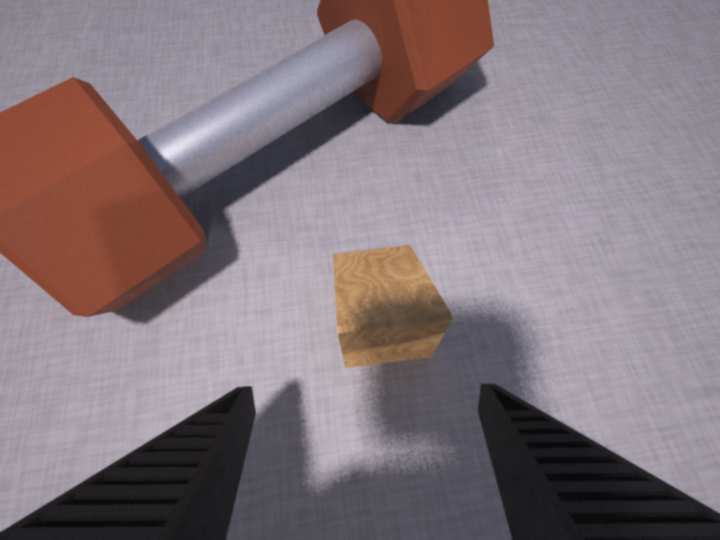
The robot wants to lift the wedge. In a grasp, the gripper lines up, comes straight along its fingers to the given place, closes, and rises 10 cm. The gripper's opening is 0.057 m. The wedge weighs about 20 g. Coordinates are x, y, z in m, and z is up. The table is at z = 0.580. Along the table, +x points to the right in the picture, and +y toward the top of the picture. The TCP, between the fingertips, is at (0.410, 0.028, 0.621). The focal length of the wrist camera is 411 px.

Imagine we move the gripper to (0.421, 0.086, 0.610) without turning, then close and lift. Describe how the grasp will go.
The fingers miss it, and close on air.

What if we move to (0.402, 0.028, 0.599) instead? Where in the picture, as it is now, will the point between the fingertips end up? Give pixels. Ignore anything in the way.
(342, 409)
